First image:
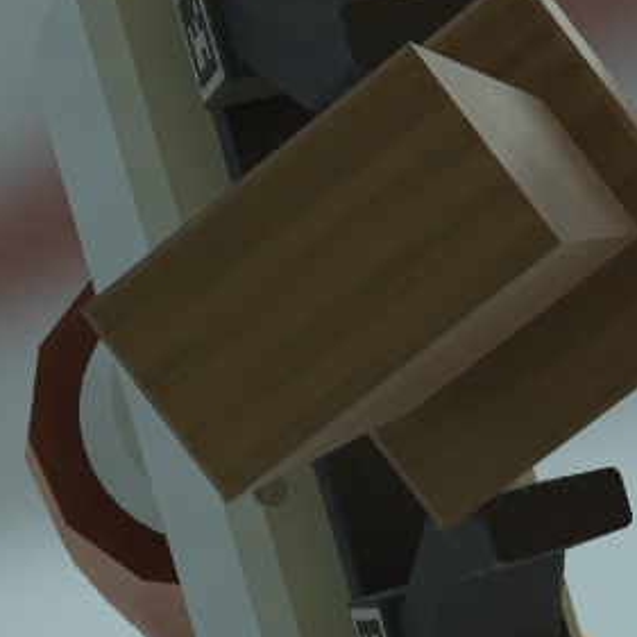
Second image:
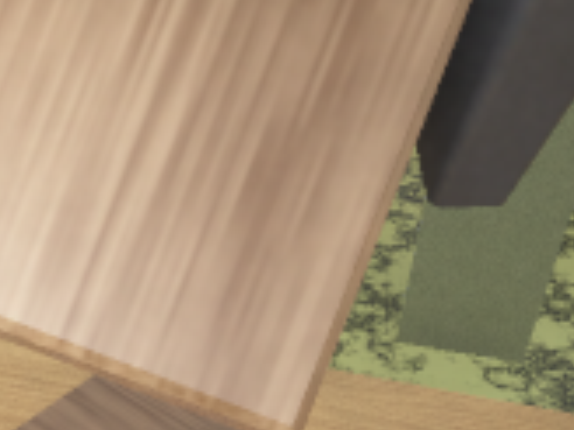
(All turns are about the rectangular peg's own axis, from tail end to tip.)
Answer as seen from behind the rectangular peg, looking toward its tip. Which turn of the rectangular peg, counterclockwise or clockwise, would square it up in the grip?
counterclockwise

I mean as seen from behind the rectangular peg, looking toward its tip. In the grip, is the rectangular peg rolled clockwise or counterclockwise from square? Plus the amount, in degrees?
clockwise, 21°

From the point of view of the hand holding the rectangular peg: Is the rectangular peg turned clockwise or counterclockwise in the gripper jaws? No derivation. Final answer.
clockwise

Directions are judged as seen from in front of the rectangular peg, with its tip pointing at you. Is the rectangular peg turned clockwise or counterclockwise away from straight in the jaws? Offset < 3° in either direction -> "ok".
counterclockwise
